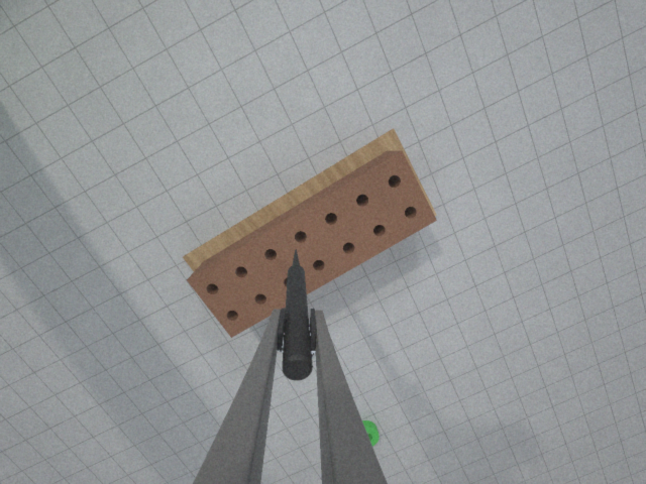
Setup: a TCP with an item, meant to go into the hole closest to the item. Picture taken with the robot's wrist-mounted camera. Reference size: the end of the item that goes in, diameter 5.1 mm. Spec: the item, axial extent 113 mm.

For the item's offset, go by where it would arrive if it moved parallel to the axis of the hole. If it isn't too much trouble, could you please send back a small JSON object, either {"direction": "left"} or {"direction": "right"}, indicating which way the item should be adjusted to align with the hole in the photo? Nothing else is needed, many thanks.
{"direction": "right"}
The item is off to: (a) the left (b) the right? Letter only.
a
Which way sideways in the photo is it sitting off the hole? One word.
left
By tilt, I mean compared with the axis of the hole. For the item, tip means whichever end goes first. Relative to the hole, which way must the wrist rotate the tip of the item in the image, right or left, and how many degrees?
Right, 2 degrees
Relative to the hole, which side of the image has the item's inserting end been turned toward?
Left
